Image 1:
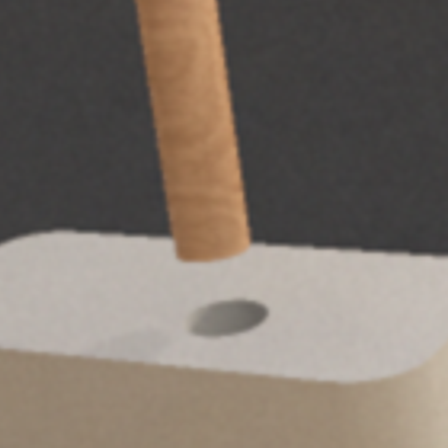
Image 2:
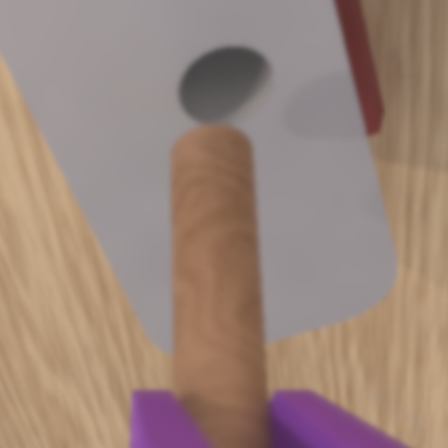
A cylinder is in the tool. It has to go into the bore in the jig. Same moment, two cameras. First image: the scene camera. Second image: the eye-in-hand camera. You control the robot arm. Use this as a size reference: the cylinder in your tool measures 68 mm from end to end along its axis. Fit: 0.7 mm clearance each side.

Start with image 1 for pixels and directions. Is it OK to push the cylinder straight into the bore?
No. Tilt the cylinder's tail end 6° toward the viewer, pivoting on its tip. Move the cylinder 3.6 mm toward the viewer. Then slide it straight in.

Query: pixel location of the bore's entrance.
(225, 318)

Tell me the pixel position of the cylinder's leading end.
(212, 251)

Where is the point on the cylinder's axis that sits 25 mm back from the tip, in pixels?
(179, 27)

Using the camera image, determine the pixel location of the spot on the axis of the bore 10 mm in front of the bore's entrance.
(212, 234)

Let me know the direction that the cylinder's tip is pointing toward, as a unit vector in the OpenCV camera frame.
[0.16, 0.93, 0.34]

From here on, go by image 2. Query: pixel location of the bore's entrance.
(226, 87)

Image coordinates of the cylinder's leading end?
(211, 155)

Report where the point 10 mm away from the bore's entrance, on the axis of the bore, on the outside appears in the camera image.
(238, 152)

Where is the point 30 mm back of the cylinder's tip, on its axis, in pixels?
(221, 401)

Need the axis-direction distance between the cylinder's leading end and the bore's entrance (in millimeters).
6.6 mm

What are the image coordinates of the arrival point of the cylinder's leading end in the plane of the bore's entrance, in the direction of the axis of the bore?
(204, 112)

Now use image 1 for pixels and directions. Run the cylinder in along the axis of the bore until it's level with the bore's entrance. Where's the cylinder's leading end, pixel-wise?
(221, 305)
